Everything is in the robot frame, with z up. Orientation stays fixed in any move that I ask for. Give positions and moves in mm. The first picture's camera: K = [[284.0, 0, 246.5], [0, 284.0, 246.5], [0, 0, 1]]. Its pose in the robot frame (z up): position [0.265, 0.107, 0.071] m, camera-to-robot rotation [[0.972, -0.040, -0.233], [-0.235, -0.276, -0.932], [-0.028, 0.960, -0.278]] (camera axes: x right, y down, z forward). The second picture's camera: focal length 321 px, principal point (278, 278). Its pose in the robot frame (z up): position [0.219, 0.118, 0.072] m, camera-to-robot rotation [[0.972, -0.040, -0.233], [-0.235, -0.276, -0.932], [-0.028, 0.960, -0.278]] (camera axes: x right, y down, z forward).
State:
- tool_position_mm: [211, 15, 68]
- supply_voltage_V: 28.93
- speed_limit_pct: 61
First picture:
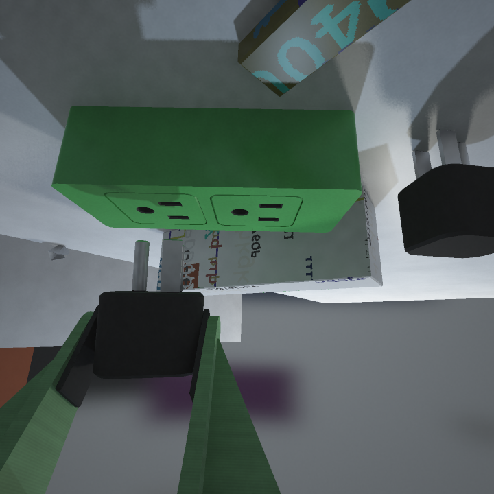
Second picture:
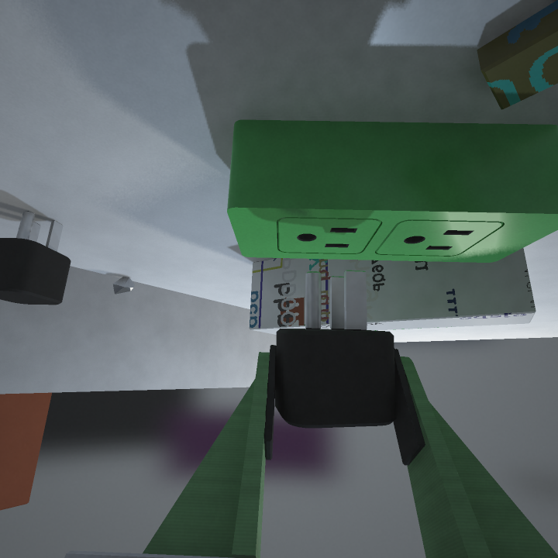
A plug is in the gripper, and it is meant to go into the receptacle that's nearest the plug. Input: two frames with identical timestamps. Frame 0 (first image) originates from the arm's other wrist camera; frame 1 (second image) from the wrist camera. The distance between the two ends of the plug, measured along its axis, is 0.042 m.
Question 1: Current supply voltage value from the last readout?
28.93 V

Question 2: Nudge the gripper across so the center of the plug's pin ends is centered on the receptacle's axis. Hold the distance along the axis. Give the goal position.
[209, 13, 68]
